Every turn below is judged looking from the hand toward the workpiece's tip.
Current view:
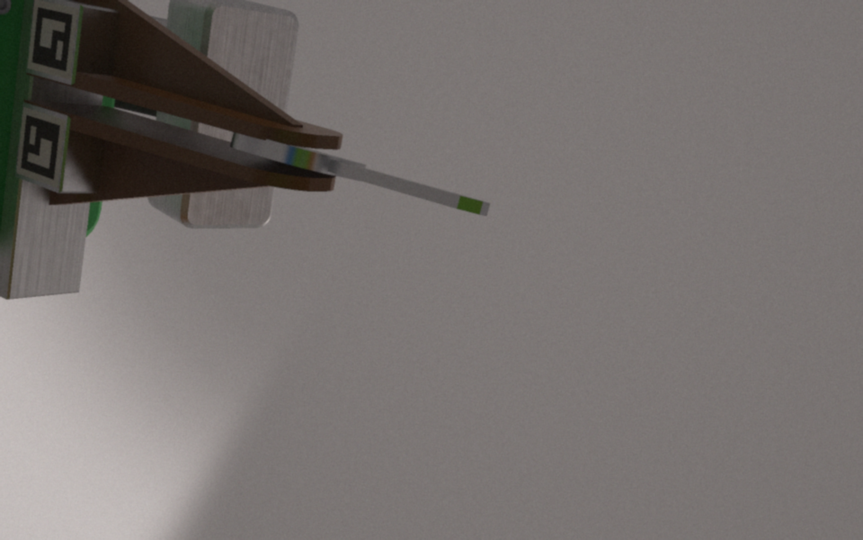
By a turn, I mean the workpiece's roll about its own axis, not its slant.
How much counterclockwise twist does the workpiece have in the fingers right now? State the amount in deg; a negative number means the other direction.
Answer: 7
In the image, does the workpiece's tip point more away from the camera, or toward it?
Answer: Toward
